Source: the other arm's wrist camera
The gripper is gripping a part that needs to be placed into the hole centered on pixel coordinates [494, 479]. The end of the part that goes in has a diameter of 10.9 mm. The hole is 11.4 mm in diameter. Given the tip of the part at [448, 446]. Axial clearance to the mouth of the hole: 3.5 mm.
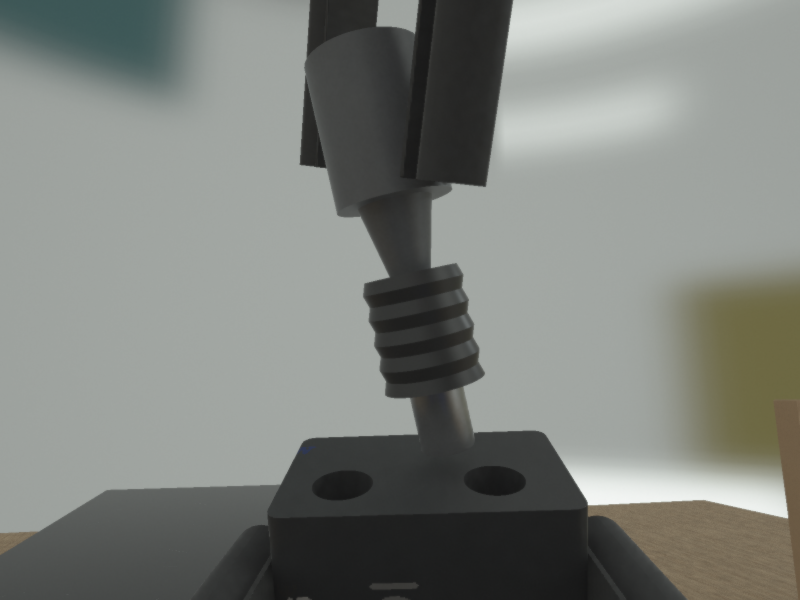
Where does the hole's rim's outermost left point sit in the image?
[463, 479]

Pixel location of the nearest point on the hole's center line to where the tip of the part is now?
[494, 462]

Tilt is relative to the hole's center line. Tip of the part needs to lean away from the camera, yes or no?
Yes

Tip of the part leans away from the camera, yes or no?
No

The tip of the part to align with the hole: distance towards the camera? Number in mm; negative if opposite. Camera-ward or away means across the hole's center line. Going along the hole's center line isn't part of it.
7

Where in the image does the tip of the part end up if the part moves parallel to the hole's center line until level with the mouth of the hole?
[449, 463]

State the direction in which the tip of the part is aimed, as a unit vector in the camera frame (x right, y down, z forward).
[0.22, 0.98, 0.03]

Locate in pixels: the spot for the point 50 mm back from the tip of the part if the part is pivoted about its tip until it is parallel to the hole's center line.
[439, 190]

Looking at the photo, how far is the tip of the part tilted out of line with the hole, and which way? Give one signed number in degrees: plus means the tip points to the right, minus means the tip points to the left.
11°

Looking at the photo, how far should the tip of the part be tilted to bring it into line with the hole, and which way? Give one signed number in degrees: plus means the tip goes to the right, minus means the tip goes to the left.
-11°

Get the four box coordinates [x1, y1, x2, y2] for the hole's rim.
[463, 465, 526, 495]

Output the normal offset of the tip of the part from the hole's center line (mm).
11 mm
